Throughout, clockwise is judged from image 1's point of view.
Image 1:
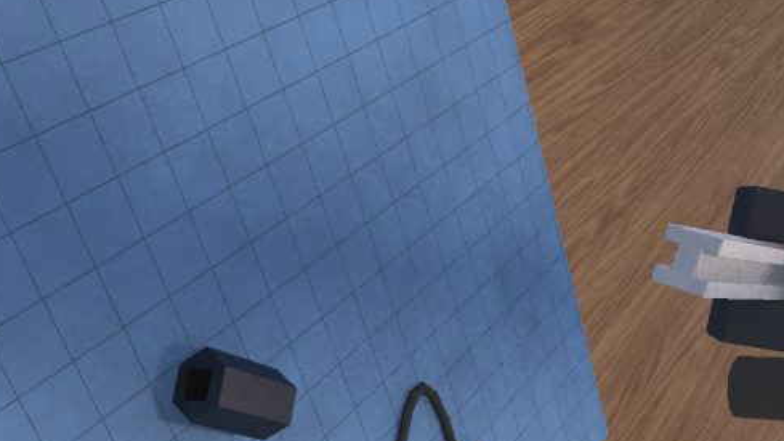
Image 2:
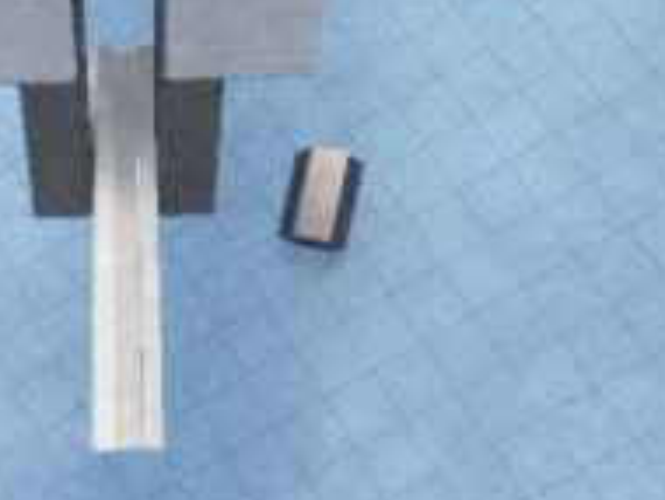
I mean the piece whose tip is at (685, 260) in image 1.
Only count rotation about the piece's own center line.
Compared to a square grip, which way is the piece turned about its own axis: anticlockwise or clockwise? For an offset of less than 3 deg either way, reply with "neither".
Clockwise
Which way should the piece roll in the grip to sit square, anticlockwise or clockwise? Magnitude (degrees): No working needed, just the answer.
7 deg anticlockwise
